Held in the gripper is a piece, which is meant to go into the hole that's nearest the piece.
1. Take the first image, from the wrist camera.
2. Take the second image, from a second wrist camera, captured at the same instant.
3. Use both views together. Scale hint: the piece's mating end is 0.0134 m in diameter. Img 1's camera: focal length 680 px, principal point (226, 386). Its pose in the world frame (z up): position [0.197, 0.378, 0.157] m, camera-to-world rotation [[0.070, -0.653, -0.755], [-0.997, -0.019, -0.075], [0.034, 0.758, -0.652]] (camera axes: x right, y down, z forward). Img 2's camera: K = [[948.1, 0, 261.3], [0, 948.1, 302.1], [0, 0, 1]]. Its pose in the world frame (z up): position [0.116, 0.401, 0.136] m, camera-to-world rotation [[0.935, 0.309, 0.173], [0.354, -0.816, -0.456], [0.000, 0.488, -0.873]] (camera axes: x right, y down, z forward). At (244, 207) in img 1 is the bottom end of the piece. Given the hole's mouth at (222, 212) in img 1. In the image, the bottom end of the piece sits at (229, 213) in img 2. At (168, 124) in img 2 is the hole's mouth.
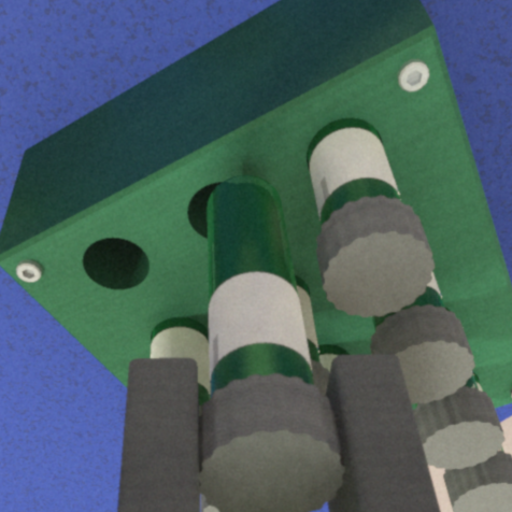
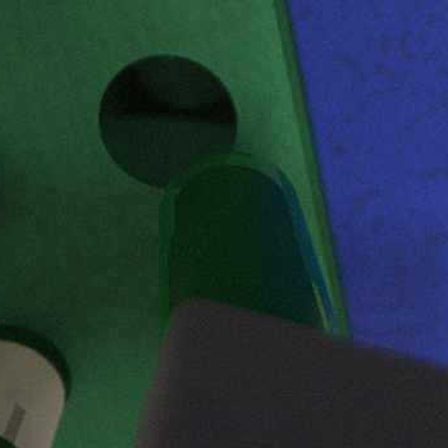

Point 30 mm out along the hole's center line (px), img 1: (228, 318)
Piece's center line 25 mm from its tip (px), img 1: (252, 288)
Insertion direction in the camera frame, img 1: [-0.03, -0.76, 0.65]
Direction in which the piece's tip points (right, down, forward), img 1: [-0.03, -0.69, 0.72]
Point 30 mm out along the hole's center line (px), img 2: (132, 257)
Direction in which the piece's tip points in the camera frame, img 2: [-0.10, -0.51, 0.86]
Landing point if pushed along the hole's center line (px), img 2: (231, 177)
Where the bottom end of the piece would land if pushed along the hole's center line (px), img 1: (241, 178)
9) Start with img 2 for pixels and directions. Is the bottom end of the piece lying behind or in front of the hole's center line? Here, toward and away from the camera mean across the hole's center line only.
Behind
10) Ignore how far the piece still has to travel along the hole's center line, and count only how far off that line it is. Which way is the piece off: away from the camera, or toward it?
away
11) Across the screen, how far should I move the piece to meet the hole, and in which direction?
7.3 mm to the left
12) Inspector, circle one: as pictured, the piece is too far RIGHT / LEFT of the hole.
Right
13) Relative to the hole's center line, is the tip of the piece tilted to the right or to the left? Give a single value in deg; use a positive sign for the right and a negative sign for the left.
-6
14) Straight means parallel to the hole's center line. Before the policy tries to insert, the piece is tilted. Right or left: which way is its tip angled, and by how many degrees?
Left, 6 degrees
